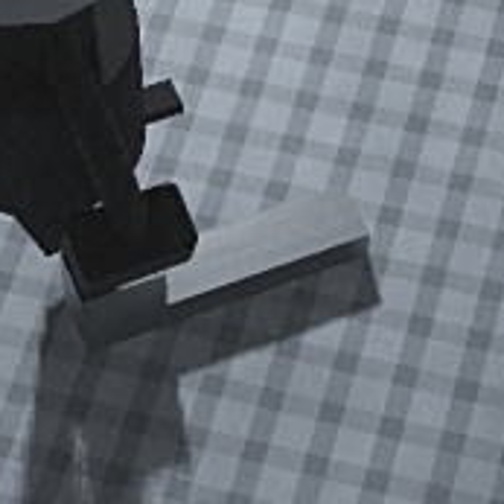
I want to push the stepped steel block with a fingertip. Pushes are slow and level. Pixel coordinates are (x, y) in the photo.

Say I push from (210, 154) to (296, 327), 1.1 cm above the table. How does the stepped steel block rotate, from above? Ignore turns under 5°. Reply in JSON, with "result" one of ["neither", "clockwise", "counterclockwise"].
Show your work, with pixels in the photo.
In the photo, it goes mostly down.
The center of mass is at (186, 270).
The push's line passes right of the center of mass.
Pushing down, right of the center of mass, turns it clockwise.
Answer: {"result": "clockwise"}
